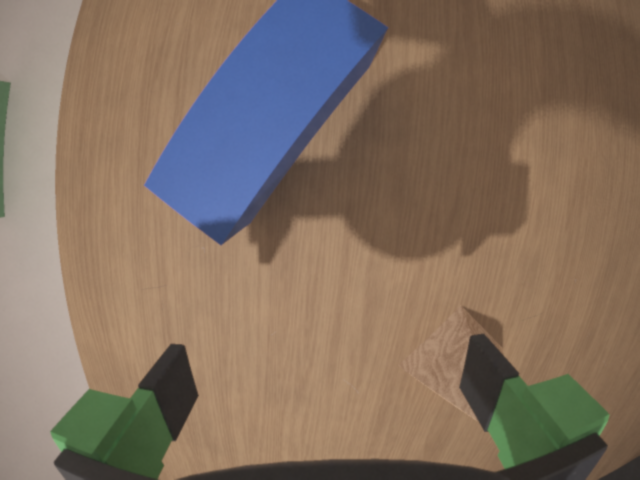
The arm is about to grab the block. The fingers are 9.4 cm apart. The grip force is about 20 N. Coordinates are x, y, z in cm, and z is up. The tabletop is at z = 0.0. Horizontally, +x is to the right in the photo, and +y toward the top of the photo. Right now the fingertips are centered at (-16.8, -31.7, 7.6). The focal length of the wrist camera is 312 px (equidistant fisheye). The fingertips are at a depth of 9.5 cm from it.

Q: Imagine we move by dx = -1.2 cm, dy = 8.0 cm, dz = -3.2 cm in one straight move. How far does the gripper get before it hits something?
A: About 7.0 cm

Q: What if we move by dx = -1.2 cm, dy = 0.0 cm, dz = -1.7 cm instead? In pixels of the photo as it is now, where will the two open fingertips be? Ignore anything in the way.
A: (180, 344) and (418, 341)

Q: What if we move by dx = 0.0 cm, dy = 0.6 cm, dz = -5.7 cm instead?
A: (231, 293) and (420, 287)

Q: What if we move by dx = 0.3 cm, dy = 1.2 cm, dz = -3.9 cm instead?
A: (227, 297) and (440, 289)
